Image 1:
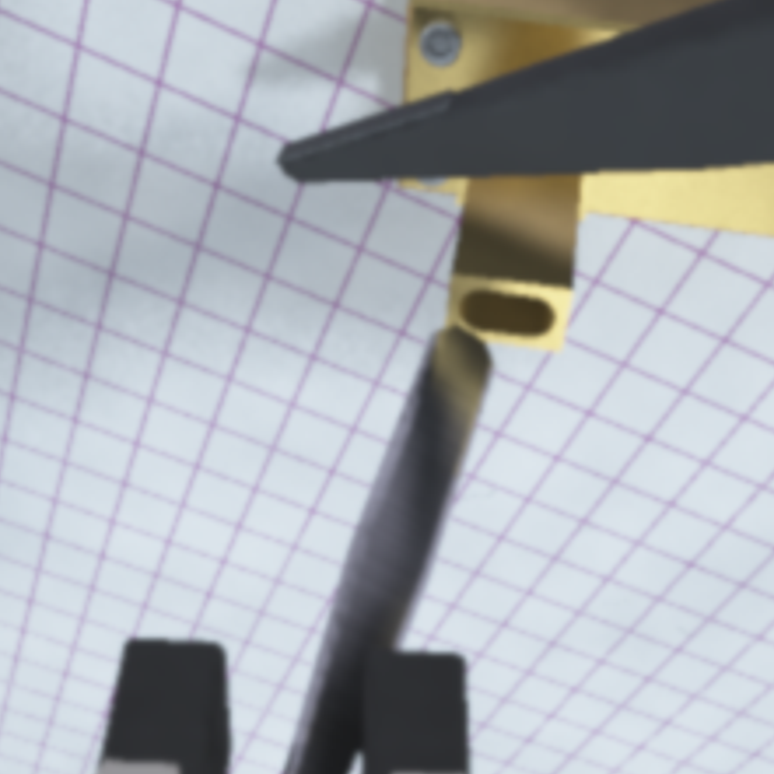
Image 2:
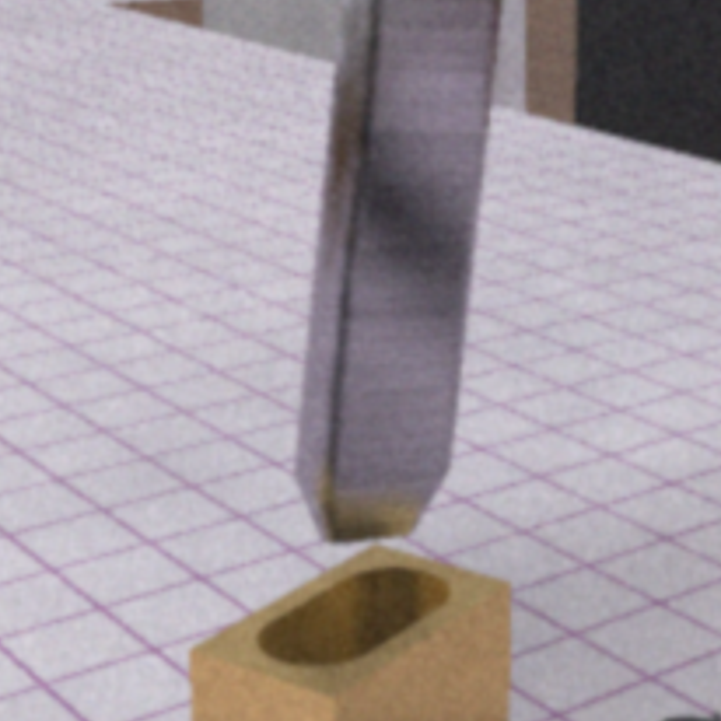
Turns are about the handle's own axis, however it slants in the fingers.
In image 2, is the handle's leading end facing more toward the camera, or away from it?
away
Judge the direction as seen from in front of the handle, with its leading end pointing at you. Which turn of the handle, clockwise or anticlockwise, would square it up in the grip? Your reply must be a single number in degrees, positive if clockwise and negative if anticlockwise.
24
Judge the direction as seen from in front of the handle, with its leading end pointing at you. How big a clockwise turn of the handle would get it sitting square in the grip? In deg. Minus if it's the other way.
24
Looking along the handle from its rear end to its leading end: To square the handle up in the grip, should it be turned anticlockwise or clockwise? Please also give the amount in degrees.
anticlockwise, 24 degrees
